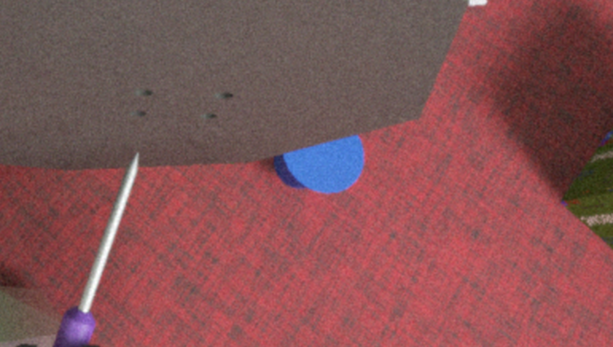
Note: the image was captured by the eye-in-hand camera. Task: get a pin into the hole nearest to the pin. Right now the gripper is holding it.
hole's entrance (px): (137, 113)
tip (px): (137, 152)
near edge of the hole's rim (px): (137, 111)
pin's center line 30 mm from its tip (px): (86, 299)
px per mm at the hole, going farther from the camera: 1.2
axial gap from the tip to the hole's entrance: 8.8 mm
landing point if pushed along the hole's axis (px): (138, 111)
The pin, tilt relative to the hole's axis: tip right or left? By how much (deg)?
right, 19 degrees
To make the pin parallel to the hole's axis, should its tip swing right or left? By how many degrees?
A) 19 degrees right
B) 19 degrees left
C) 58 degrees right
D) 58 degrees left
B
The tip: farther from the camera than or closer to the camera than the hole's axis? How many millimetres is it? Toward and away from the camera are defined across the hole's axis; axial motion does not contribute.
closer, 1.9 mm
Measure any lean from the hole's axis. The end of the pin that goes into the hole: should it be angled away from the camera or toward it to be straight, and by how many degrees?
Away from the camera, 12°
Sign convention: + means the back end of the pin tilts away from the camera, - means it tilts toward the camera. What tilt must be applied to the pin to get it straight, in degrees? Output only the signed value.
-12
